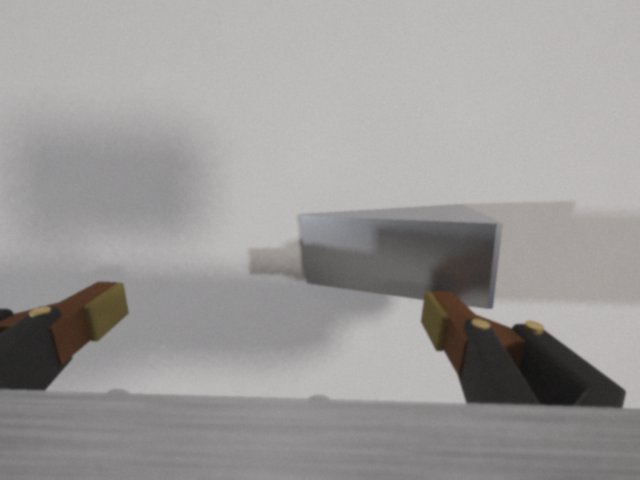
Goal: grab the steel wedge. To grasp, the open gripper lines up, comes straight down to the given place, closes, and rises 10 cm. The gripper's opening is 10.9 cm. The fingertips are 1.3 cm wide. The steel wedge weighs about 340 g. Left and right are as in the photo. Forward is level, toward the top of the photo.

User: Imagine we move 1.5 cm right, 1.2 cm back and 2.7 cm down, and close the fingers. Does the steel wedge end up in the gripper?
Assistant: No.

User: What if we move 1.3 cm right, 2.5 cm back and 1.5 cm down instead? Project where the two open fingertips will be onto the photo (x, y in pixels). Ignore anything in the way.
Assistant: [187, 332] and [435, 340]

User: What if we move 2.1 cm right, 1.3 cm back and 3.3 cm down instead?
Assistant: [216, 289] and [443, 295]

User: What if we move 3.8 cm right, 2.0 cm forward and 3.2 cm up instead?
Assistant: [186, 289] and [622, 301]
